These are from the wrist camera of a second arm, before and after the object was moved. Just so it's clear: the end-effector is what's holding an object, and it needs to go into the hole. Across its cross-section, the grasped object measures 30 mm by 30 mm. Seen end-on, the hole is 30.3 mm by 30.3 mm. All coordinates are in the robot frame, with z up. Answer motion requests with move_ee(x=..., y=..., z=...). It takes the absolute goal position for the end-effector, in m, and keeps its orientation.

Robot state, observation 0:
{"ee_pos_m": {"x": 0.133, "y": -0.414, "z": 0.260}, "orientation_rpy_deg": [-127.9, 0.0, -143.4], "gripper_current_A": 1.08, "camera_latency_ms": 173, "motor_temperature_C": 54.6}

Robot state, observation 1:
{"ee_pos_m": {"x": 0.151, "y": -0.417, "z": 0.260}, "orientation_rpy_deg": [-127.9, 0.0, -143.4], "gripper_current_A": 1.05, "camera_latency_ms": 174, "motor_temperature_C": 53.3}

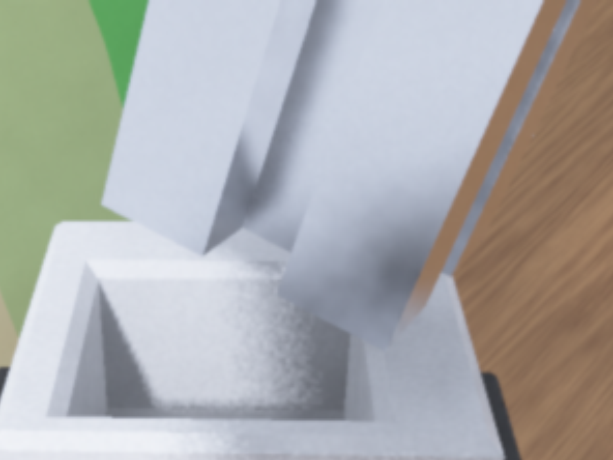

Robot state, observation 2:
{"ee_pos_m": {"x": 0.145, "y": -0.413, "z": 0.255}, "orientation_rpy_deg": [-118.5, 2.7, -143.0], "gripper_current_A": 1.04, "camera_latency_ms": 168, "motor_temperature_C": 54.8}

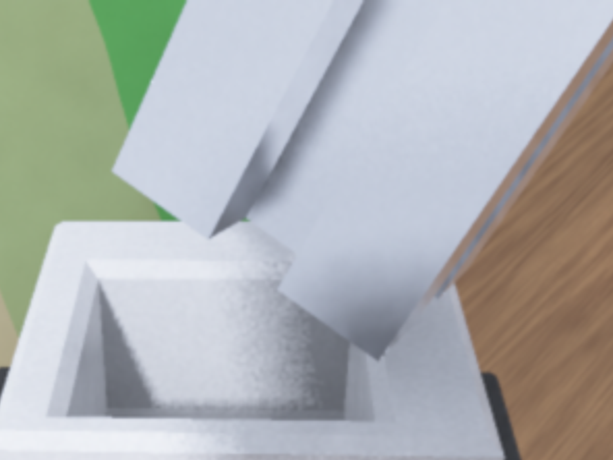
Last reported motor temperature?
54.8 C

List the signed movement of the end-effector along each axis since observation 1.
{"x": -0.006, "y": 0.004, "z": -0.005}

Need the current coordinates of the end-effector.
{"x": 0.145, "y": -0.413, "z": 0.255}

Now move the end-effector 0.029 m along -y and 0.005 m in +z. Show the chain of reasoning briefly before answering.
Now at {"x": 0.145, "y": -0.413, "z": 0.255}
Move by {"x": 0.000, "y": -0.029, "z": 0.005}
x: 0.145 + 0.000 = 0.145
y: -0.413 - 0.029 = -0.442
z: 0.255 + 0.005 = 0.260
Final answer: move_ee(x=0.145, y=-0.442, z=0.260)
